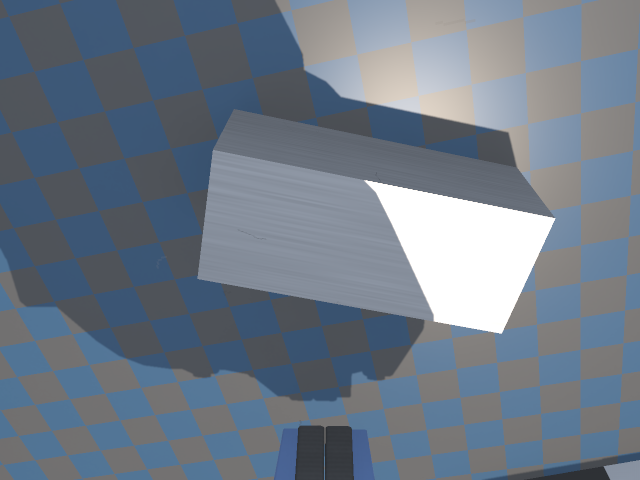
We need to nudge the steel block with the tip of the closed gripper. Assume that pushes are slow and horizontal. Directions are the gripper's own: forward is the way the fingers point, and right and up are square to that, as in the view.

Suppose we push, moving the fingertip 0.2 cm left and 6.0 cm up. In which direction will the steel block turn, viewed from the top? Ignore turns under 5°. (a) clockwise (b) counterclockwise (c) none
a

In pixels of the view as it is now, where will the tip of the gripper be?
(317, 227)

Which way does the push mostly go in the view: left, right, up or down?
up

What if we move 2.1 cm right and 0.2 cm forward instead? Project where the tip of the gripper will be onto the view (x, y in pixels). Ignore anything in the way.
(411, 445)

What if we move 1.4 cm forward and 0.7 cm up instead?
(325, 386)
